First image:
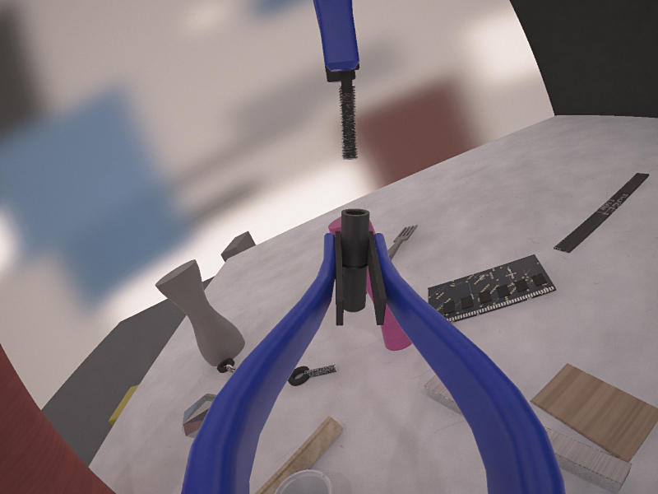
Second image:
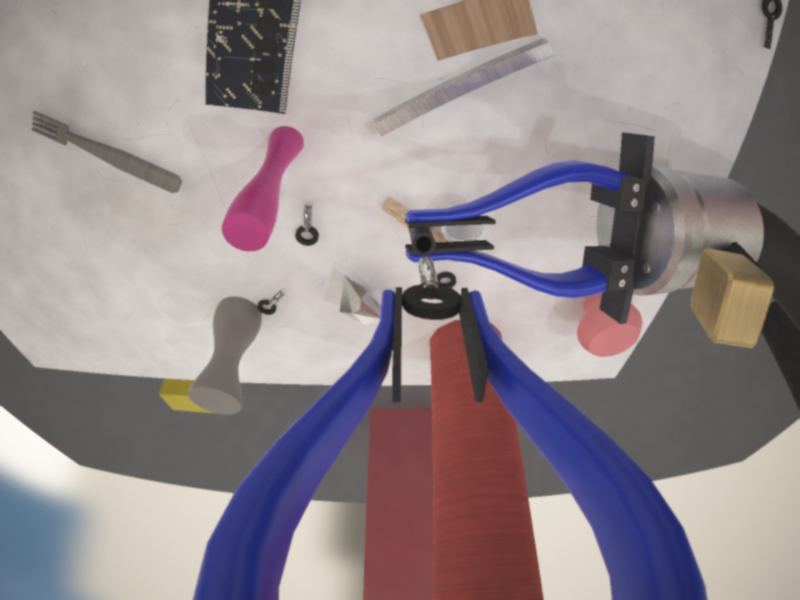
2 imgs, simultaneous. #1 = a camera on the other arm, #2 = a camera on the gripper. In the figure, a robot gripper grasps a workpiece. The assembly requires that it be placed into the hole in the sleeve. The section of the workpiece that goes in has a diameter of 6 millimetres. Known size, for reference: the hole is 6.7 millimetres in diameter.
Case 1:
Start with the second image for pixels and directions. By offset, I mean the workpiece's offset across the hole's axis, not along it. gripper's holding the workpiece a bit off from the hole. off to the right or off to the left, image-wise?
to the left
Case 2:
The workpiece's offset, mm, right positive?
-1 mm
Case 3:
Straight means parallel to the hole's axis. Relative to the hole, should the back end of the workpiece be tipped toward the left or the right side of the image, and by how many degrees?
Toward the right side, 2 degrees
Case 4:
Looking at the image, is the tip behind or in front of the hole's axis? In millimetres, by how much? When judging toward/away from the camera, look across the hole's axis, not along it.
Behind, 2 mm
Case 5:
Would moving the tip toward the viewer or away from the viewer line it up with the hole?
Toward
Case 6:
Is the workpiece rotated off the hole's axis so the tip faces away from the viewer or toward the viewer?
Toward
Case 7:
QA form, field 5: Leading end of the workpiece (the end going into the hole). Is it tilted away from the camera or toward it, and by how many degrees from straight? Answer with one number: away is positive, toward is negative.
-2°
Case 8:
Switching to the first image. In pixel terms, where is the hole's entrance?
(355, 212)
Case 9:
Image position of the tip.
(349, 158)
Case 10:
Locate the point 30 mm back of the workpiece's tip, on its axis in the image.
(346, 72)
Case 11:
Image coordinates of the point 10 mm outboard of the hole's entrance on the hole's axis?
(356, 184)
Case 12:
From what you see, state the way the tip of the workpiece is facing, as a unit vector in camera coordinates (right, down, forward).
[0.05, 0.94, 0.35]
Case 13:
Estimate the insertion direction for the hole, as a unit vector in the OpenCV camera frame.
[0.00, 0.93, 0.37]
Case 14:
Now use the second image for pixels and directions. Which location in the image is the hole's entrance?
(423, 244)
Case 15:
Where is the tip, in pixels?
(426, 263)
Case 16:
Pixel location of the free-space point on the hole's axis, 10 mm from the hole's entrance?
(425, 251)
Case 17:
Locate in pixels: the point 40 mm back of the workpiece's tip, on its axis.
(433, 313)
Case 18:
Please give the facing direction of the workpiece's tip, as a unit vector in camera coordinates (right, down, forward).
[-0.01, -0.46, 0.89]
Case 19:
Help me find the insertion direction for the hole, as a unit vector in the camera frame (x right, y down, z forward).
[-0.03, -0.41, 0.91]
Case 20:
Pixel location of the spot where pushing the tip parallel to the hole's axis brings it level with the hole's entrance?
(422, 249)
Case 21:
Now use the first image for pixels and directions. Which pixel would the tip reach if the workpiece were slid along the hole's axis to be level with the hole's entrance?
(349, 211)
